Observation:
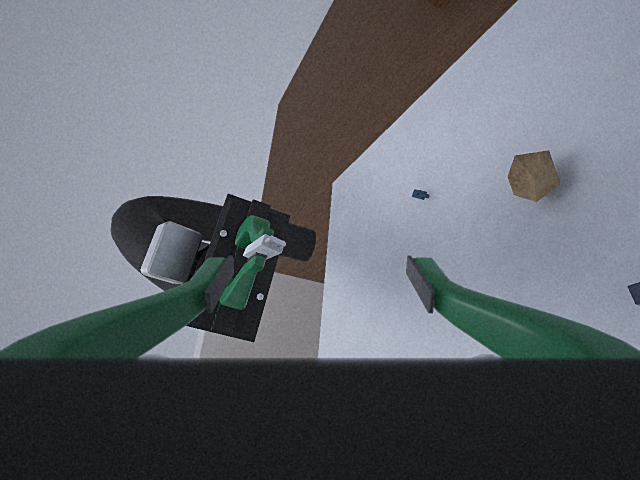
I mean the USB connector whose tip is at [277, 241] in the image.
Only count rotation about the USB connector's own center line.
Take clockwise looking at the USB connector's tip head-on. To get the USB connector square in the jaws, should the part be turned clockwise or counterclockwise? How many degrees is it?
Counterclockwise, 5 degrees
